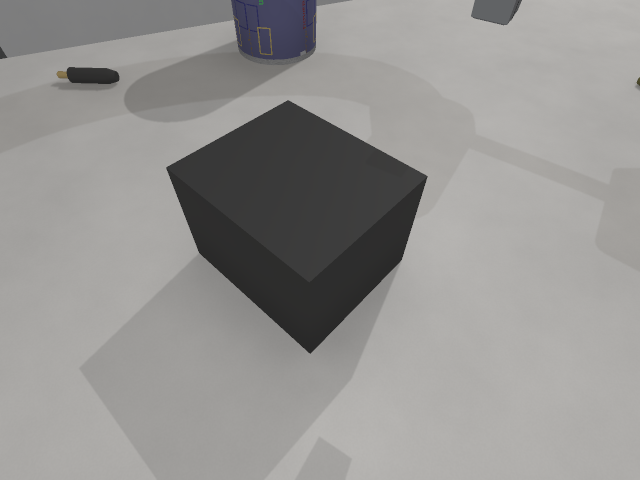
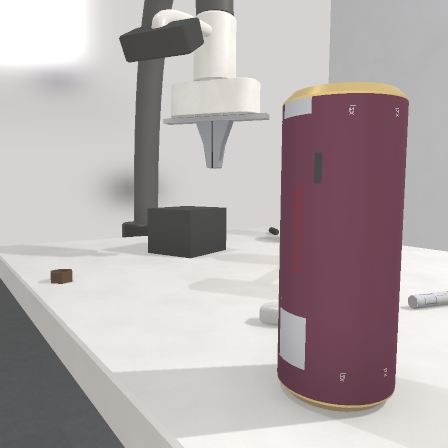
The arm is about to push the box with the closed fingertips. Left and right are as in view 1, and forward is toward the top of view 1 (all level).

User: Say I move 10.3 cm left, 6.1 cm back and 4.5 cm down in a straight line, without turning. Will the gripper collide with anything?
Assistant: No.
